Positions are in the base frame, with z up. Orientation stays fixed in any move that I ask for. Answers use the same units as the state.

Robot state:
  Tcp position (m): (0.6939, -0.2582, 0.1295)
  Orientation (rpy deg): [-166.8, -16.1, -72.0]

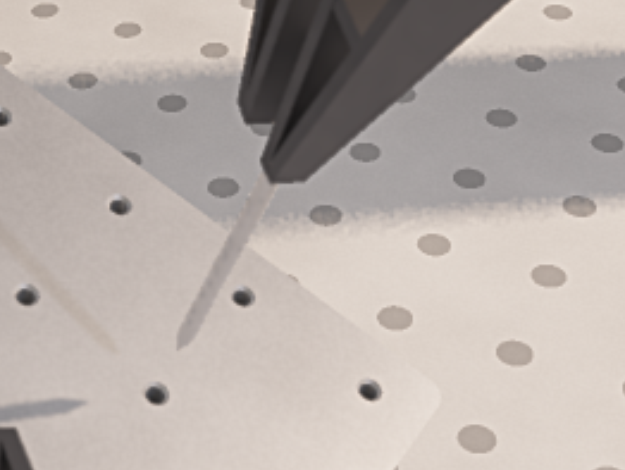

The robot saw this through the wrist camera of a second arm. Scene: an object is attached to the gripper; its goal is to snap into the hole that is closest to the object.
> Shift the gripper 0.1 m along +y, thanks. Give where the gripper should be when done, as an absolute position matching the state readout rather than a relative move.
(0.6939, -0.1582, 0.1295)
